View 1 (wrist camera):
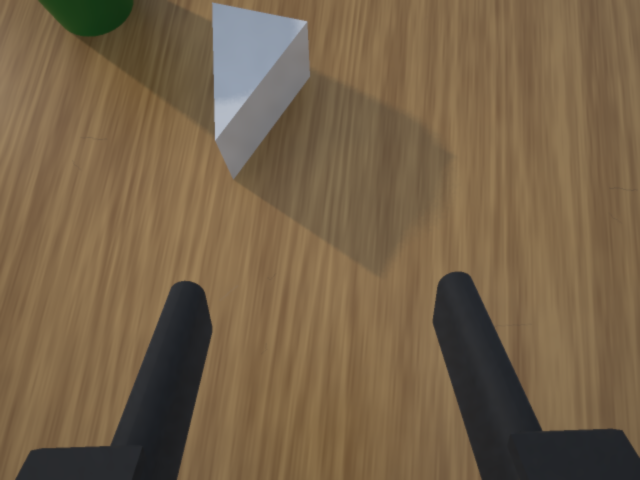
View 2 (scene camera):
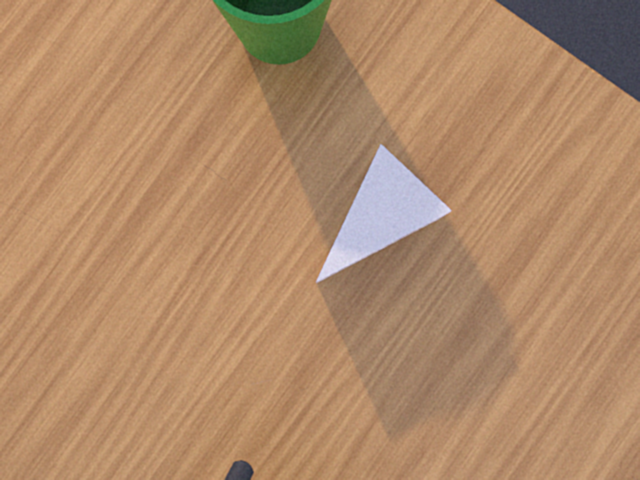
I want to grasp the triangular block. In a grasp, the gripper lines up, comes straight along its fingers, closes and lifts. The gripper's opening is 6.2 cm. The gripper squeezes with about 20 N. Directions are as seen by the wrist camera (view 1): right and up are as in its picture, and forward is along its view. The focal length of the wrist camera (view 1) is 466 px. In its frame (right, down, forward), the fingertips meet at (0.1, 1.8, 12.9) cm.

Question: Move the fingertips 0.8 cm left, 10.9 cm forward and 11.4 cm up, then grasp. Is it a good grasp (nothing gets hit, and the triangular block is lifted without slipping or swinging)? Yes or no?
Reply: No

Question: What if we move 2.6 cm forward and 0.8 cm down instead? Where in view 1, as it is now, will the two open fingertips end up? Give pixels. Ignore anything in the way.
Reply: (228, 321) and (414, 315)
